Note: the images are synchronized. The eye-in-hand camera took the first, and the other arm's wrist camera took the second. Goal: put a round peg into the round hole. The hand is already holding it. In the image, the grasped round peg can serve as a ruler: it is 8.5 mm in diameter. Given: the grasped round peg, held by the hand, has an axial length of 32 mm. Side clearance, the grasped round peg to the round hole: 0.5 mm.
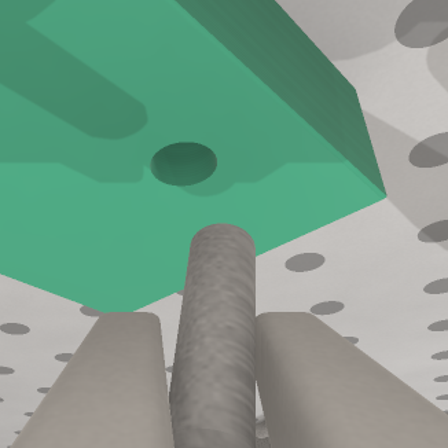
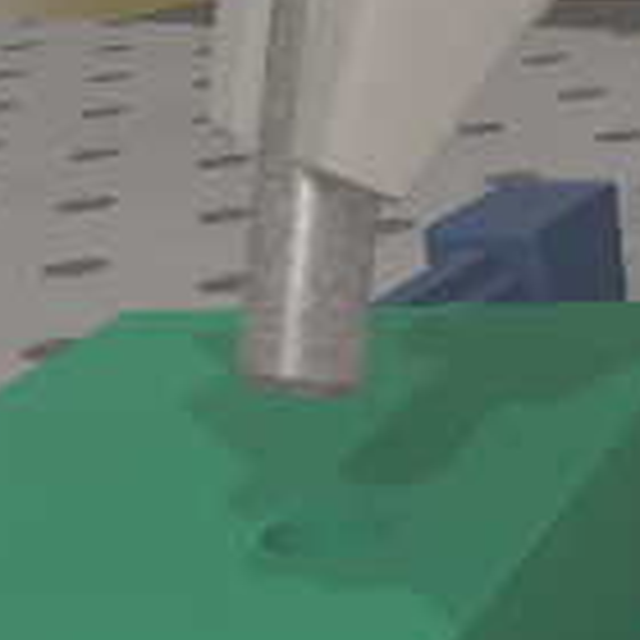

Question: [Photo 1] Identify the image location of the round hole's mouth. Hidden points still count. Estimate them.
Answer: (183, 165)

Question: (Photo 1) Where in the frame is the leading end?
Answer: (222, 243)

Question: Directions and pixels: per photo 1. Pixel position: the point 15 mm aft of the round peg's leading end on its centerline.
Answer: (216, 326)

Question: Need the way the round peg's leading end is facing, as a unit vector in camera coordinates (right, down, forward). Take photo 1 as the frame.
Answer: [0.17, -0.65, 0.74]

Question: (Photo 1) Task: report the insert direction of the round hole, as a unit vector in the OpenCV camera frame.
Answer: [0.00, -0.87, 0.49]

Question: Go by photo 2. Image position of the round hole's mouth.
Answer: (326, 530)

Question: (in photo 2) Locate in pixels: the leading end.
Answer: (297, 395)

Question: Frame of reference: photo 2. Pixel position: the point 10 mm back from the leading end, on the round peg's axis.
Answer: (311, 249)

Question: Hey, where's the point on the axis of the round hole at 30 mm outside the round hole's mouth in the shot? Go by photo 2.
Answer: (257, 119)

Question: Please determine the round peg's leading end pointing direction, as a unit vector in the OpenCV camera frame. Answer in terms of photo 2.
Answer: [-0.11, 0.99, 0.08]

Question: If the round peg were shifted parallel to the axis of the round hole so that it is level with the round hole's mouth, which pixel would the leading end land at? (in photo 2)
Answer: (324, 556)

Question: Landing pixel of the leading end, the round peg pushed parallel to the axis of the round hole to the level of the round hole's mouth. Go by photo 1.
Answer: (215, 173)

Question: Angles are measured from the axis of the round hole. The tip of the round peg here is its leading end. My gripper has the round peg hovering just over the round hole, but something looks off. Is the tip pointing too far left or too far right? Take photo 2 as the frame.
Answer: Too far left.

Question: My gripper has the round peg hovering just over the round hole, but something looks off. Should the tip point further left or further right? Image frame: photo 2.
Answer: Further right.

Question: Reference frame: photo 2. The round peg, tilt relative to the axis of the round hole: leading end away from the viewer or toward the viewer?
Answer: Toward

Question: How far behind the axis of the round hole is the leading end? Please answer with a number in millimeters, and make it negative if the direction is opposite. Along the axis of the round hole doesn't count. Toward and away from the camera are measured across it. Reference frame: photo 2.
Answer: -5.2
